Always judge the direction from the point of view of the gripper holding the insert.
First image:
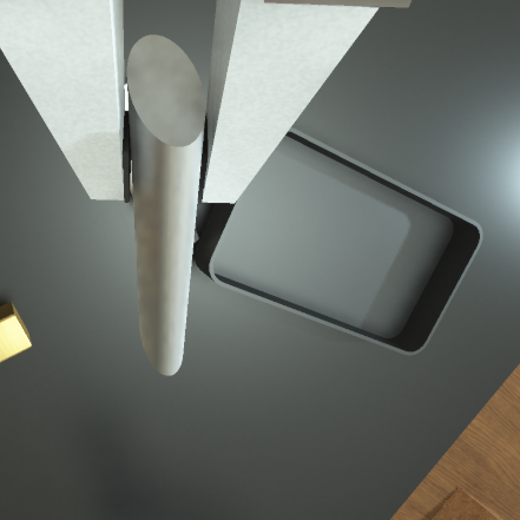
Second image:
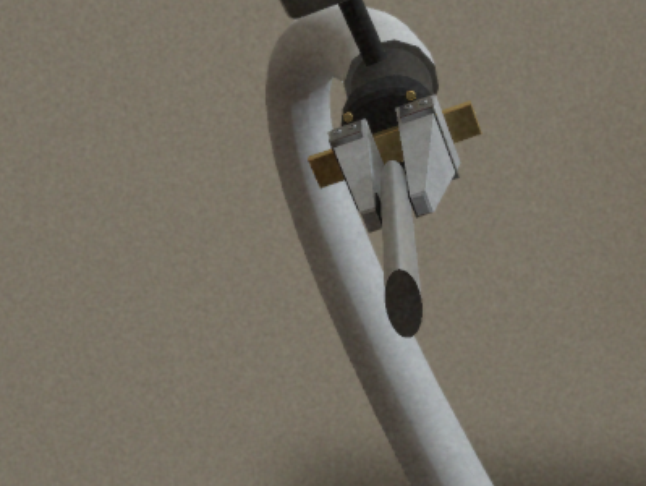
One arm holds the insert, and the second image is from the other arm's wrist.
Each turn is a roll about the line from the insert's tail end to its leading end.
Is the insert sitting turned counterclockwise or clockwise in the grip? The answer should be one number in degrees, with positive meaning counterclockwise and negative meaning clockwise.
12.6
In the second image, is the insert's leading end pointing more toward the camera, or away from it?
toward
